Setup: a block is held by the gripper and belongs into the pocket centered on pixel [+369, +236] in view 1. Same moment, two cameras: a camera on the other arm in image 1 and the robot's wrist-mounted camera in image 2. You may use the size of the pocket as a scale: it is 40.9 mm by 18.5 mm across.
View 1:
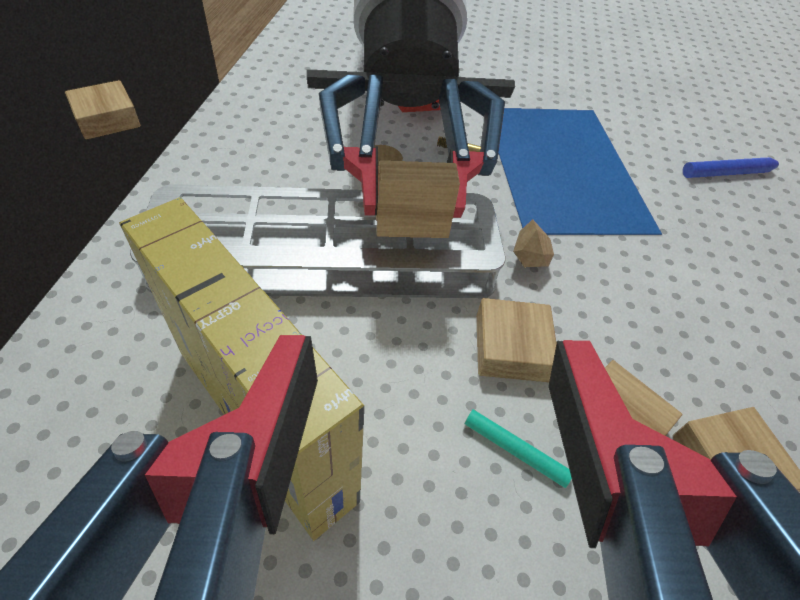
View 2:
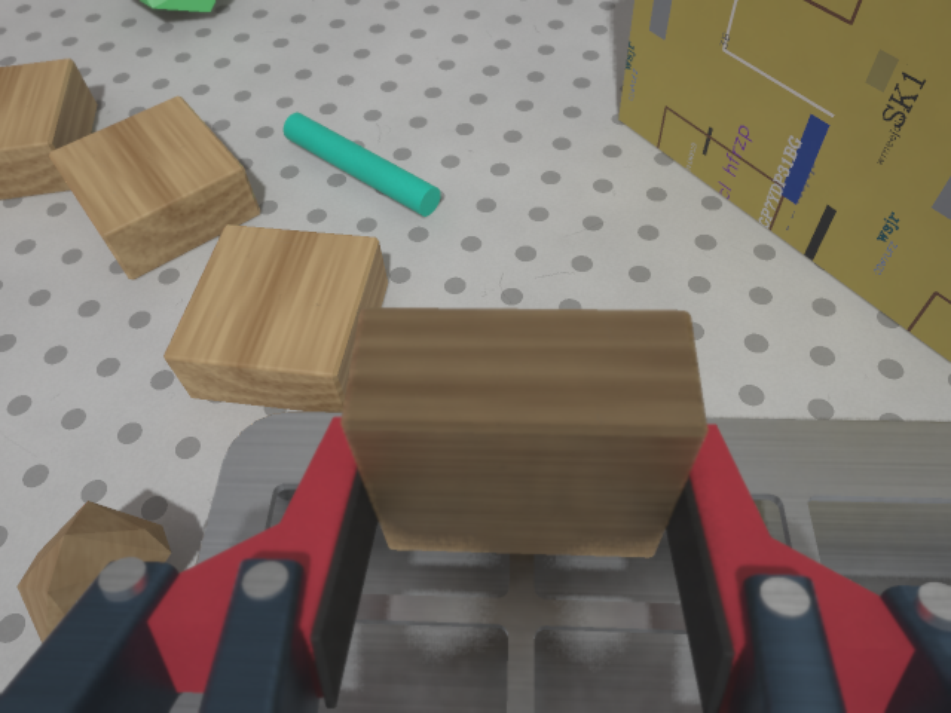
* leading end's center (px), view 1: (412, 227)
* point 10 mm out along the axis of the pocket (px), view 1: (370, 223)
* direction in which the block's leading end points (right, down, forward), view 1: [-0.08, 0.63, 0.78]
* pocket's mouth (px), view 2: (661, 545)
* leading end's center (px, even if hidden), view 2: (520, 502)
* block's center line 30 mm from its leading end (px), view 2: (521, 400)
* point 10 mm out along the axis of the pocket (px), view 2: (672, 520)
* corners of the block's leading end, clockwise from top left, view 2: (404, 454), (640, 459), (648, 554), (393, 546)
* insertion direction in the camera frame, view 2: [0.04, 0.57, 0.82]
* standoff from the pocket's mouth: 9.9 mm
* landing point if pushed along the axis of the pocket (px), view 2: (520, 526)
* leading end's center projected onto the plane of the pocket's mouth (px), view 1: (410, 240)

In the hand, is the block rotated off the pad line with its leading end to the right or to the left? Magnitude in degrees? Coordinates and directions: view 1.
0°

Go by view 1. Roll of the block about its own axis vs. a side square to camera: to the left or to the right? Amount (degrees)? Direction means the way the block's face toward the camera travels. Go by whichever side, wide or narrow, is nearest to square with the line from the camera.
right, 8°

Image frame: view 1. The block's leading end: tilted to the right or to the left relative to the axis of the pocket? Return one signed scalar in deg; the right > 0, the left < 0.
0

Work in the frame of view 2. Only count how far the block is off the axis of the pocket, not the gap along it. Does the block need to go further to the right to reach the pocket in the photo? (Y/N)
Y

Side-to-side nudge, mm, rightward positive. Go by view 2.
22.7 mm
